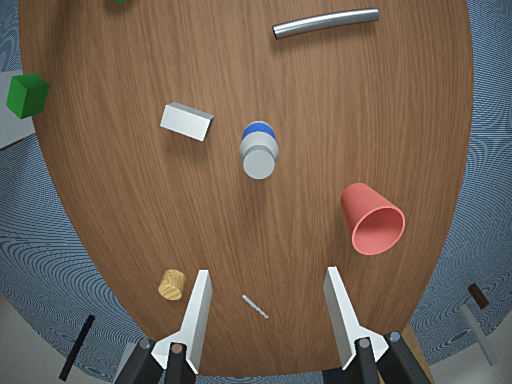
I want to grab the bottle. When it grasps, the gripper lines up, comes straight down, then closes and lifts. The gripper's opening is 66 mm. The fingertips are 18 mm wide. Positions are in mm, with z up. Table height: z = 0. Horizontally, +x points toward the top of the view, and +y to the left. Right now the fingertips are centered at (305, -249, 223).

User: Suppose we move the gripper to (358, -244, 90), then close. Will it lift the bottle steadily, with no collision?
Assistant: No

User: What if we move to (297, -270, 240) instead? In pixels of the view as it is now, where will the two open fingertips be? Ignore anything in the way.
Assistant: (246, 313) and (363, 305)

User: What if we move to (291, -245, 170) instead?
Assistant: (218, 242) and (302, 240)

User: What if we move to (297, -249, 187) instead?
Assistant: (219, 250) and (312, 248)

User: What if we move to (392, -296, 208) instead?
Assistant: (301, 118) and (420, 126)

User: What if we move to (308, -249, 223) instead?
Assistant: (209, 277) and (326, 274)

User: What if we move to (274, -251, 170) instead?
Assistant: (226, 258) and (306, 256)

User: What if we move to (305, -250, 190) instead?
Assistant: (218, 244) and (315, 242)
